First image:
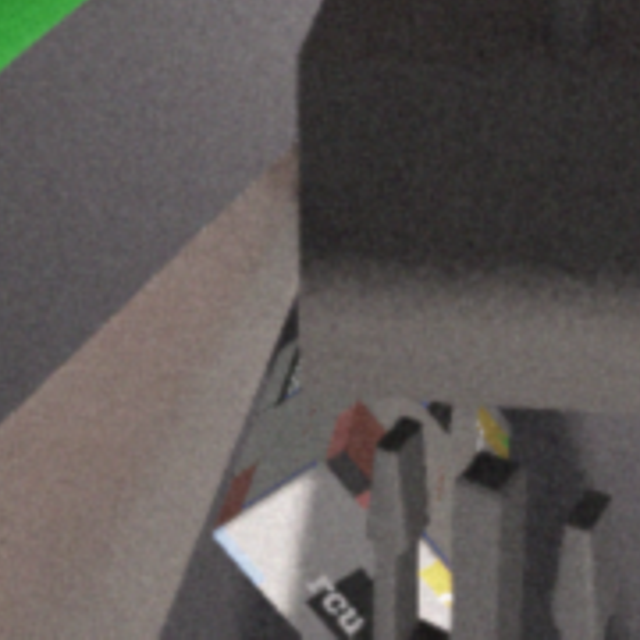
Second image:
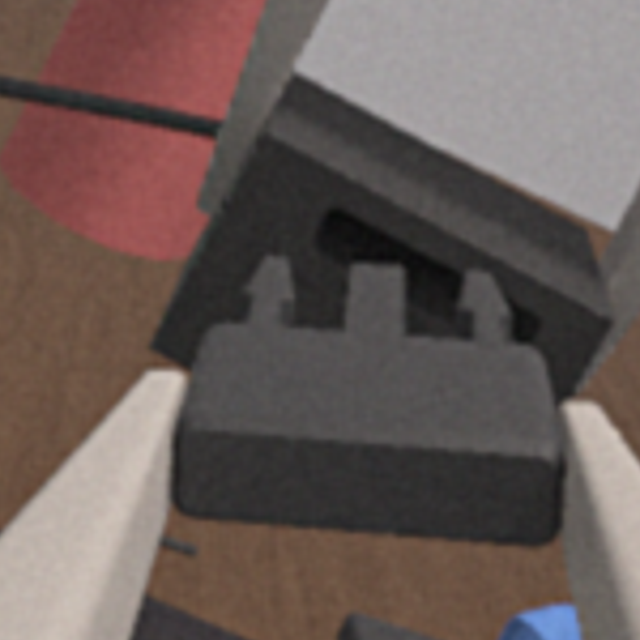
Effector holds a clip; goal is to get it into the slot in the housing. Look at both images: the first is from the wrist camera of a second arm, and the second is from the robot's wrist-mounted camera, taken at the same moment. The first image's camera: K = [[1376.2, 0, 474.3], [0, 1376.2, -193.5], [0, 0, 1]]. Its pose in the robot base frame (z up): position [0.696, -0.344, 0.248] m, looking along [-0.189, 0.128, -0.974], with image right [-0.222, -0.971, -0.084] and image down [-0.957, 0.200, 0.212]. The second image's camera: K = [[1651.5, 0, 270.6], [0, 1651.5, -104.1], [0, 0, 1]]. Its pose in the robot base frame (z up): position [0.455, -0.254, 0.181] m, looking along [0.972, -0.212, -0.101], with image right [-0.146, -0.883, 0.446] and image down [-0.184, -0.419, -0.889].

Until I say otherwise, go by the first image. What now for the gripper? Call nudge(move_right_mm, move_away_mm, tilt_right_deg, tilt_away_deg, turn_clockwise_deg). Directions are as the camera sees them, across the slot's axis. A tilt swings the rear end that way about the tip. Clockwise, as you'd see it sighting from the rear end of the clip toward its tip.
nudge(6.0, 0.6, 0, 1, 25)
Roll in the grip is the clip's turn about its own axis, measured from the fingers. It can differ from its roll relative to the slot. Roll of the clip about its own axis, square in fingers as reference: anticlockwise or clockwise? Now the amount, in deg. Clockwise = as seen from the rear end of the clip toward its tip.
0°
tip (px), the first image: (490, 470)
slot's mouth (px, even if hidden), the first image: (557, 362)
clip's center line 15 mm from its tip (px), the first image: (486, 602)
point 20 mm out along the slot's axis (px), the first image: (549, 540)
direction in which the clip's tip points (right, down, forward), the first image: [0.03, -0.97, -0.22]
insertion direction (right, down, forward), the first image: [0.02, -0.97, -0.25]
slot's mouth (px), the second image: (424, 284)
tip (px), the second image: (375, 290)
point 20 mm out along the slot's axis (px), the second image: (425, 353)
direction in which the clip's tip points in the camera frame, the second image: [0.08, -0.08, 0.99]
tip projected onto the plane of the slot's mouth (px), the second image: (379, 253)
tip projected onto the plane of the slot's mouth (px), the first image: (493, 362)
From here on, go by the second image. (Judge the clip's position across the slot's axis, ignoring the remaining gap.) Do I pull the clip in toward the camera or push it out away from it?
Push it out away from the camera, 3.1 mm.
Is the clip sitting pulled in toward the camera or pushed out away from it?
Pulled in toward the camera, 3.1 mm.
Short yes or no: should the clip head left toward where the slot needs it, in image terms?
No
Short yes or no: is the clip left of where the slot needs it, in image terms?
Yes
